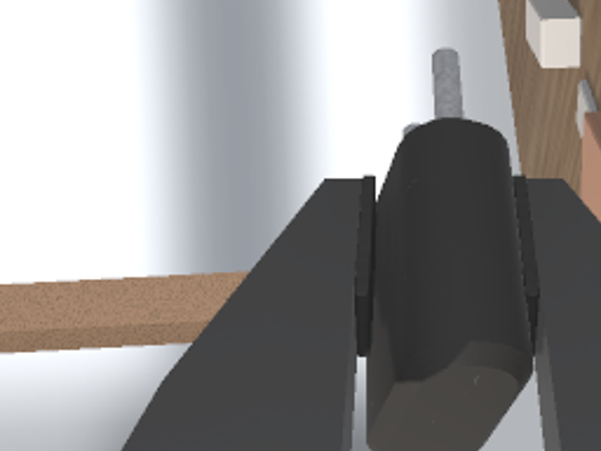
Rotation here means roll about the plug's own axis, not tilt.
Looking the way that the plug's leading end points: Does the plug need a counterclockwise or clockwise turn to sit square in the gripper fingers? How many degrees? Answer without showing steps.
15° counterclockwise

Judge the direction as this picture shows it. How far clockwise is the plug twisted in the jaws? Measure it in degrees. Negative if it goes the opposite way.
15

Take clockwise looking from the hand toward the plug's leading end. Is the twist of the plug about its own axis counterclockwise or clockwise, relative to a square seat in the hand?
clockwise
